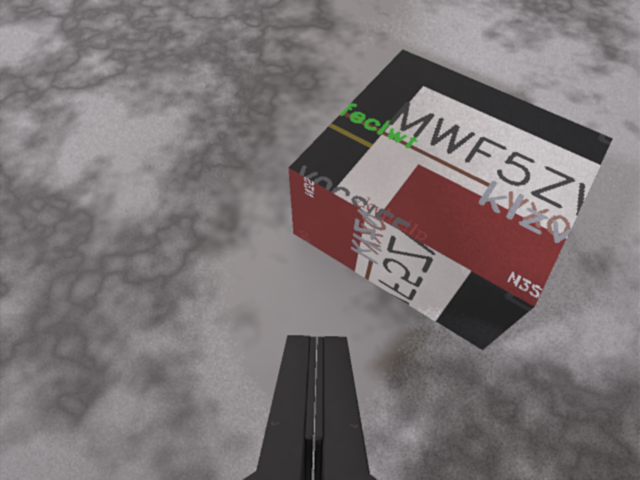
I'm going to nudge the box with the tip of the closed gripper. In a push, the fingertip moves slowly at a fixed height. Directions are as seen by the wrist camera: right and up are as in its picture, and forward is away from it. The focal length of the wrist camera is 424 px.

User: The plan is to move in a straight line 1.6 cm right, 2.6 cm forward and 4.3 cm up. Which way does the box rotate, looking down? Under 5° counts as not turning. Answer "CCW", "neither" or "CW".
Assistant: CW
